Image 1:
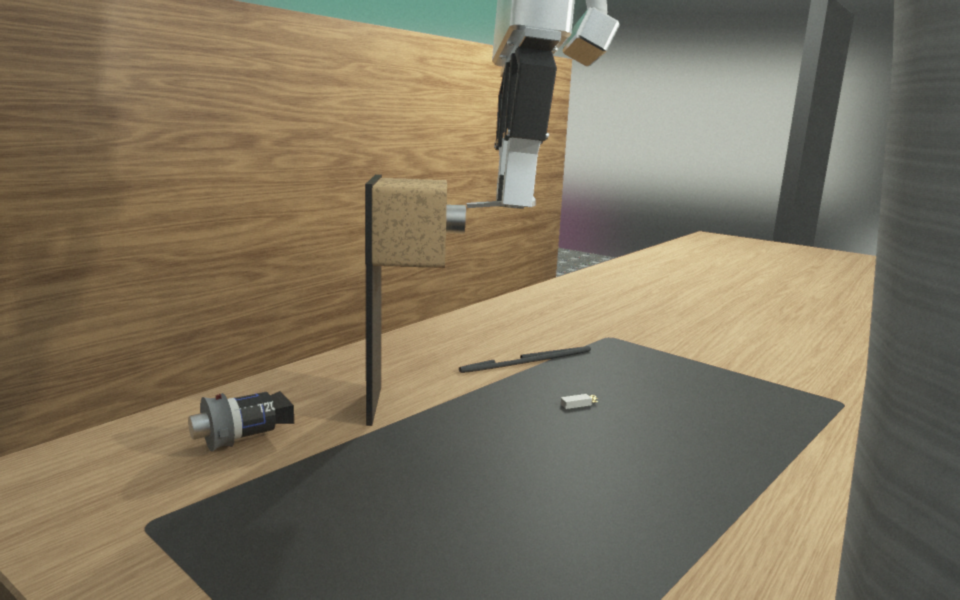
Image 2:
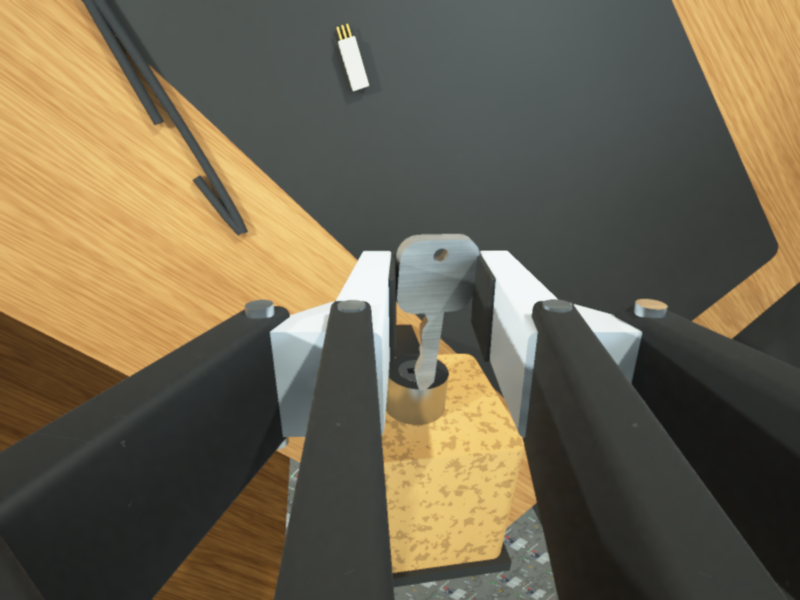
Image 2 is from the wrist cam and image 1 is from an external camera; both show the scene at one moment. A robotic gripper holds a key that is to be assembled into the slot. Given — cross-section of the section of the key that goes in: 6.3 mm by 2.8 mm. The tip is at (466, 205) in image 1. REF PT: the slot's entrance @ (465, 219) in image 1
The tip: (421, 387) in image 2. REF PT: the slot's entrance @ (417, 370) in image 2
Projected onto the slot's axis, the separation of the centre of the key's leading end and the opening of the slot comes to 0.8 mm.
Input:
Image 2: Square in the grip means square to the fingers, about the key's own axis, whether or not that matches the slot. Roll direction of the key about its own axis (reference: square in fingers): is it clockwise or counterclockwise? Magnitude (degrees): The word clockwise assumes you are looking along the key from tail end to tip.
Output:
counterclockwise, 14°
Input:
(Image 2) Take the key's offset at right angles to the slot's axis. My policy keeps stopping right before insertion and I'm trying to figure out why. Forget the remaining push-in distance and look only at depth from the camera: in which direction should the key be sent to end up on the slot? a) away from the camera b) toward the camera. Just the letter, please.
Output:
a
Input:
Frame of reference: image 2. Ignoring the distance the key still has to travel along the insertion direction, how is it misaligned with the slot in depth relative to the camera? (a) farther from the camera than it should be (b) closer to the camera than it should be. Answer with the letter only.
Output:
b
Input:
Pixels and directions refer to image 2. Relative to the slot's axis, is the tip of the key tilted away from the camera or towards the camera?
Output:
away
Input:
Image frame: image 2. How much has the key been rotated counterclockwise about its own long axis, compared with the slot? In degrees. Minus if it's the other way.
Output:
+4
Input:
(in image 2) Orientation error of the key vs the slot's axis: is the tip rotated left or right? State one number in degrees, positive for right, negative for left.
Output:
-1
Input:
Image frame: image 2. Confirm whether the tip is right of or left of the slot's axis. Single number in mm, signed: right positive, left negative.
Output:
+1.8
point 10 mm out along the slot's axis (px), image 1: (479, 220)
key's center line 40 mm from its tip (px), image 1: (522, 201)
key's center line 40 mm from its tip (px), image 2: (436, 268)
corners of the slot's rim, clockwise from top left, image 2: (406, 368), (426, 367), (428, 372), (408, 373)
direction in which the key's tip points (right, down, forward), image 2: [-0.07, 0.86, 0.51]
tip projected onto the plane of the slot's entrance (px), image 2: (421, 389)
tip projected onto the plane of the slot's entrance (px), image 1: (465, 205)
